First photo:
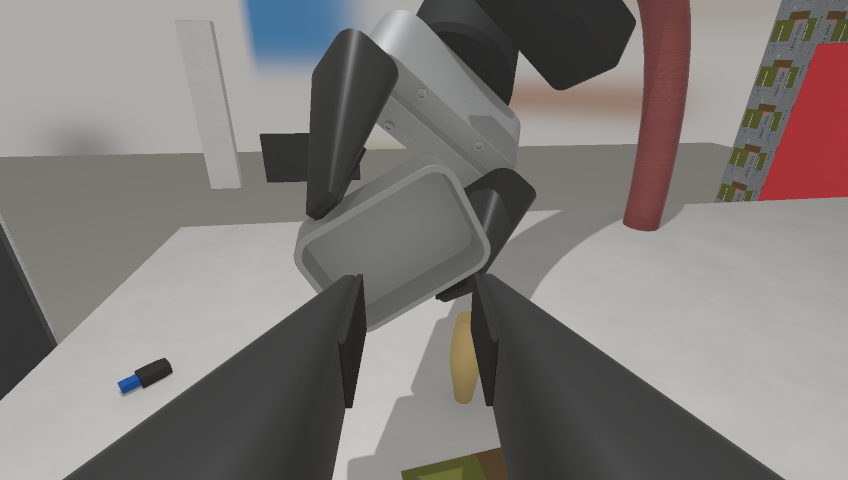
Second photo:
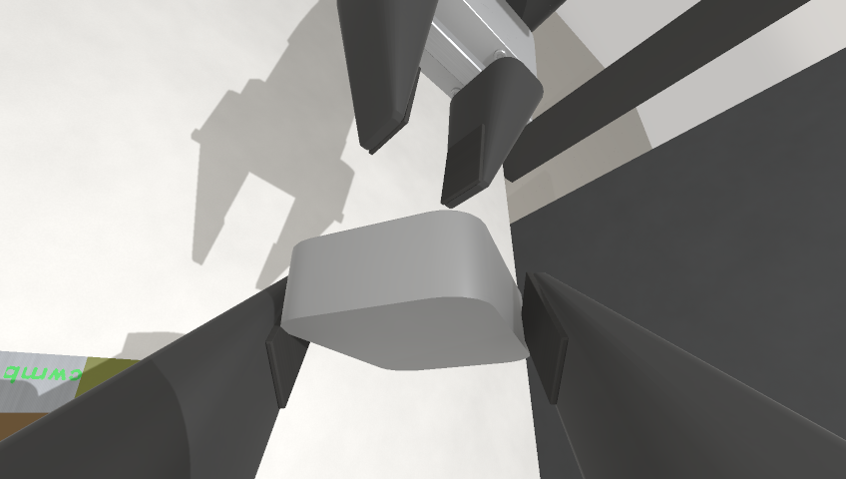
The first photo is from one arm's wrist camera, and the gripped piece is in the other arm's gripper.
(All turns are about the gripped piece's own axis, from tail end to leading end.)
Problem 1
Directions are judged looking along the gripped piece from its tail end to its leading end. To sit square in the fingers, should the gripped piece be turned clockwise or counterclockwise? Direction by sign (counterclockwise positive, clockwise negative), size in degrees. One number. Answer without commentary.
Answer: -22
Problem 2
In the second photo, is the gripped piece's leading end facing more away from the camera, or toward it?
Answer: away
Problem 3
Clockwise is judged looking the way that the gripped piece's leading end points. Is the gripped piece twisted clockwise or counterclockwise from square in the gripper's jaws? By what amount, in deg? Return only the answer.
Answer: counterclockwise, 22 degrees
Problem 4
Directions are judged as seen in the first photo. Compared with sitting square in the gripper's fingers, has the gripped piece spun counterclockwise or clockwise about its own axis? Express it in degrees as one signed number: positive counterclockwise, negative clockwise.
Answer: -22
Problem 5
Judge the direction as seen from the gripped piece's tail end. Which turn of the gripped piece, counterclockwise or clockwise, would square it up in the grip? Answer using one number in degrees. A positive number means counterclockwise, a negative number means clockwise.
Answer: -22
